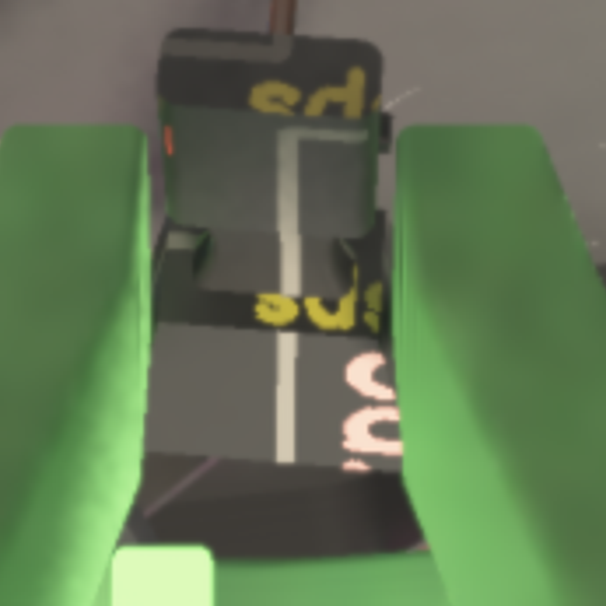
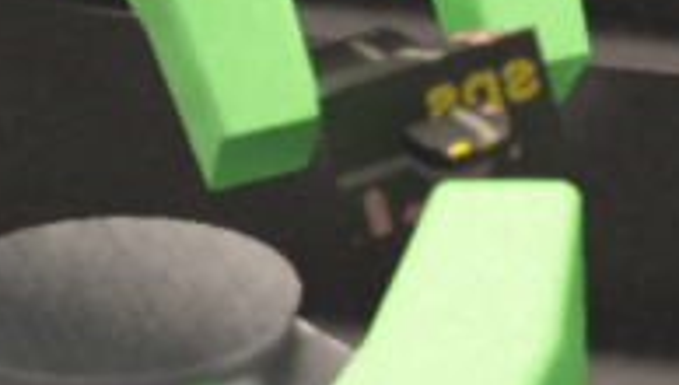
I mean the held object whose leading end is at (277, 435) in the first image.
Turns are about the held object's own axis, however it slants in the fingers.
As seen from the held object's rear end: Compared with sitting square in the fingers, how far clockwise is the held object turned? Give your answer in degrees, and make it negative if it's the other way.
5
